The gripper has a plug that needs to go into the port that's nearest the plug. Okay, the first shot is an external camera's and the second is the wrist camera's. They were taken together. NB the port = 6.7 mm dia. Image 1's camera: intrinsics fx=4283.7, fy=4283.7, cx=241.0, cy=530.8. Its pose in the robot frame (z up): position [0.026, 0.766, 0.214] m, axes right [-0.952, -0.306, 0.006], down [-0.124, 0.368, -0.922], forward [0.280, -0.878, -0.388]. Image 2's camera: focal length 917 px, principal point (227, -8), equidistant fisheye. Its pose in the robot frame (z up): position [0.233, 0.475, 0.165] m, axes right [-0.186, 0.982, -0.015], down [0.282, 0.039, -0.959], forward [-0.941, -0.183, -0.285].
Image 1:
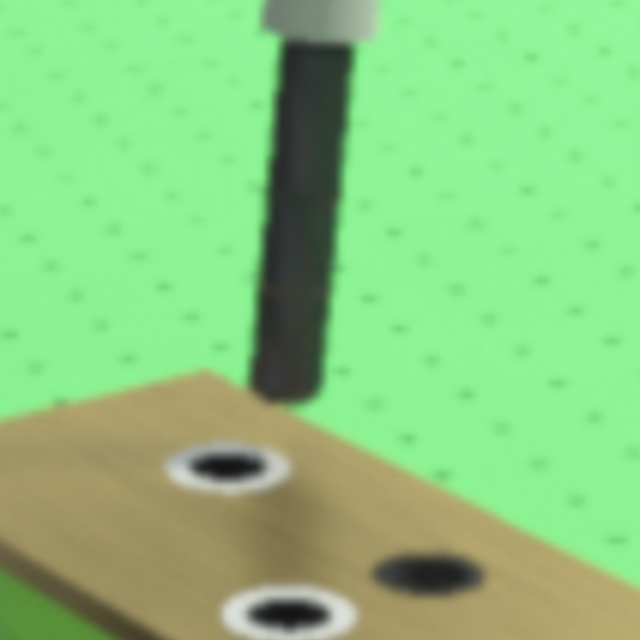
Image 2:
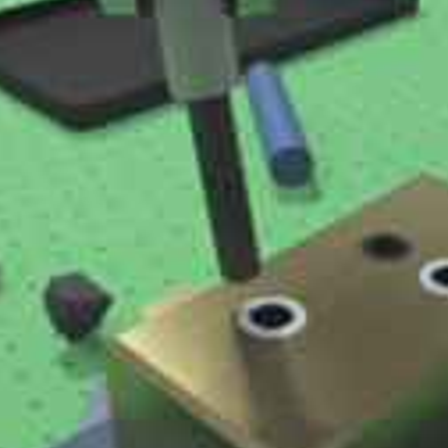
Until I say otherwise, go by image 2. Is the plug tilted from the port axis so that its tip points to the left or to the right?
Right
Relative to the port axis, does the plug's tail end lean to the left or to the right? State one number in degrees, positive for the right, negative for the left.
-9
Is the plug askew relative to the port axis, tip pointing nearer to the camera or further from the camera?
Nearer
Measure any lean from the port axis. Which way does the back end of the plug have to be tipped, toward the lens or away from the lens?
Toward the lens
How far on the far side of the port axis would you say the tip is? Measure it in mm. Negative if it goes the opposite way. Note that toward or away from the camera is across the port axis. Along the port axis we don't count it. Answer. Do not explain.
3.9
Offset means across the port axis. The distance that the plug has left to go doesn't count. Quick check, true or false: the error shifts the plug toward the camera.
False
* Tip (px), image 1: (284, 400)
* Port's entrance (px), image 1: (228, 467)
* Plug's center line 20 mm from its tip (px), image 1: (306, 157)
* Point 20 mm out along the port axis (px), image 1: (229, 233)
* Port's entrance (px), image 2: (272, 316)
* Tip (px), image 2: (242, 276)
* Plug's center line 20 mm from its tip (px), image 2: (218, 154)
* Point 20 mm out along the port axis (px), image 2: (273, 198)
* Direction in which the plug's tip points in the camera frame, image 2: [0.17, 0.96, 0.22]
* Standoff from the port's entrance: 4.5 mm
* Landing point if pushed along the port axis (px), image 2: (242, 301)
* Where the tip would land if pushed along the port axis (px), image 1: (283, 451)
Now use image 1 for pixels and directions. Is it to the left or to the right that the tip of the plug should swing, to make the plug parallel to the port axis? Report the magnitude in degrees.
Right, 5°
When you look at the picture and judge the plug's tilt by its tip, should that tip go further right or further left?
The tip should go further right.
